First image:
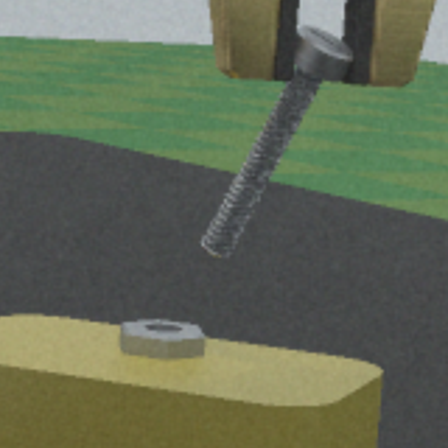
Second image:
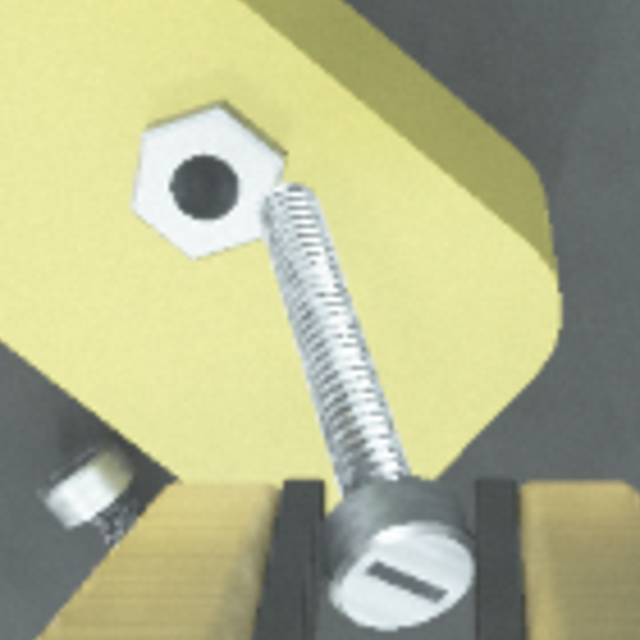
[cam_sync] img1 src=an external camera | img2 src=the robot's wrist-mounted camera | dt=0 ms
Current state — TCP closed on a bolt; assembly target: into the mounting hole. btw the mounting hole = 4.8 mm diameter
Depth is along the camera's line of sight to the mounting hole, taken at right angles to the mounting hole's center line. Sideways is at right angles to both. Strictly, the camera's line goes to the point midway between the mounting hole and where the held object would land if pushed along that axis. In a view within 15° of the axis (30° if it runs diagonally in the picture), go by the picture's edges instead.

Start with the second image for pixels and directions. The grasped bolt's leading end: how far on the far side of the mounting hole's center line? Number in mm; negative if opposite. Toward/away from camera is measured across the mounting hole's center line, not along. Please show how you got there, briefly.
The second image: tip at (287, 206), mounting hole at (205, 187)
The first image: tip at (214, 250), mounting hole at (163, 327)
Let g be the gap along the axis, d the offset away from the second image's camera, and s the offset to the right in the second image
s ≈ 5.3 mm
In the second image it looks -0.9 mm out along the axis: 0.33 g + 0.94 d - 0.06 s = -0.9
In the first image it looks 9.8 mm out along the axis: 0.98 g - 0.19 d = 9.8
Solving: g = 9.3 mm, d = -3.9 mm
Answer: -3.9
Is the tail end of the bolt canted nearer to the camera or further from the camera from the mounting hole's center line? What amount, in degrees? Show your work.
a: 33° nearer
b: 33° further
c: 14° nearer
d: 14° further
Tip at (287, 206)
30 mm back along its center line: (406, 578)
If it were straight, that would be at (230, 411)
The difference has a component of 134.2 px further from the camera
At about 18.89 px/mm, that's 134.2 / 18.89 = 7.1 mm
Its tail end leans asin(7.1 / 30) = 14° that way, so its tip points nearer to the camera
Answer: d
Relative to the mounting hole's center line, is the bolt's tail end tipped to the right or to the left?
right
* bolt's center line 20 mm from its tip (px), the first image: (288, 112)
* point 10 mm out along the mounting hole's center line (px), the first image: (170, 245)
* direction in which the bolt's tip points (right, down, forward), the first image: [-0.47, 0.86, 0.21]
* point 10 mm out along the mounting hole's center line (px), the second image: (184, 237)
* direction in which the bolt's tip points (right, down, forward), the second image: [-0.27, -0.59, 0.76]
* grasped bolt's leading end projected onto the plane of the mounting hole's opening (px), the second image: (299, 162)
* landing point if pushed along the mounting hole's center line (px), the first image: (207, 324)
